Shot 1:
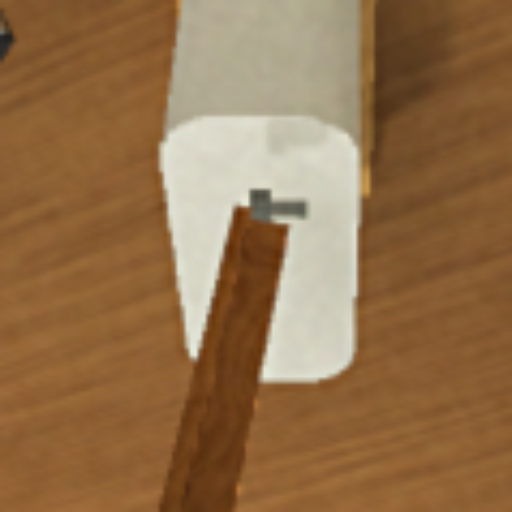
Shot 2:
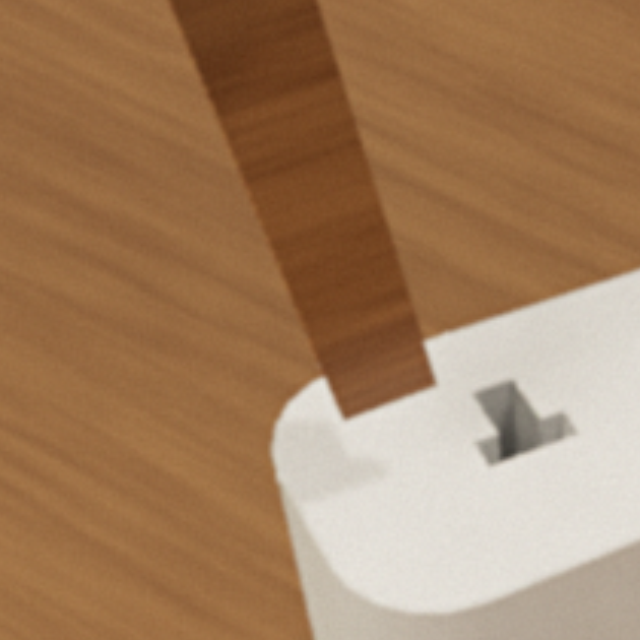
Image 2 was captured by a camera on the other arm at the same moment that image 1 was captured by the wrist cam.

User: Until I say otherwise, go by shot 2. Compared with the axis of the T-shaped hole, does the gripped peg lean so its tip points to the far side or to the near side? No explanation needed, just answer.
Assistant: Far side
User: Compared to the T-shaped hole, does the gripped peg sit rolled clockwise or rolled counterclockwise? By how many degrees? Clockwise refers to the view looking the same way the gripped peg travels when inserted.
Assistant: 4 degrees clockwise
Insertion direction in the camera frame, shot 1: [0.07, -0.76, 0.64]
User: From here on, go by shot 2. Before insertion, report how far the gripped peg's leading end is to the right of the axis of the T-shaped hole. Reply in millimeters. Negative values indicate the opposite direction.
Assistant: -11.2
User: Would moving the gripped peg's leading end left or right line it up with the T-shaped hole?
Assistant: Right
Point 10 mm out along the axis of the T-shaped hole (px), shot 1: (276, 259)
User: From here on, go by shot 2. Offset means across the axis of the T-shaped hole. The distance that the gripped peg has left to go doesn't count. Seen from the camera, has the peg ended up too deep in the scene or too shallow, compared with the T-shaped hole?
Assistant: Too shallow
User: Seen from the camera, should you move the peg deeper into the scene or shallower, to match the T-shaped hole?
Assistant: Deeper
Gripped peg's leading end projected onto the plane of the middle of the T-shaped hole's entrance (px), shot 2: (390, 475)
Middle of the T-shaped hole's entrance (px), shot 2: (513, 416)
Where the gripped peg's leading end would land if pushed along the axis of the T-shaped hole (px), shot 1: (266, 155)
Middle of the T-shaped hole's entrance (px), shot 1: (278, 209)
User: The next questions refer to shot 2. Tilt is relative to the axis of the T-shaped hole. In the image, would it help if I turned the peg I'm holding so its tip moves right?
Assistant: No
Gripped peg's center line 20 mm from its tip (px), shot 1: (239, 329)
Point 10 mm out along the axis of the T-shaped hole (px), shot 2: (508, 342)
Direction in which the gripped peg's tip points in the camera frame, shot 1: [0.17, -0.65, 0.74]
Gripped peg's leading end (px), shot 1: (261, 227)
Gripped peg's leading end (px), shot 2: (374, 369)
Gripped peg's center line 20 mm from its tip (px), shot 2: (317, 214)
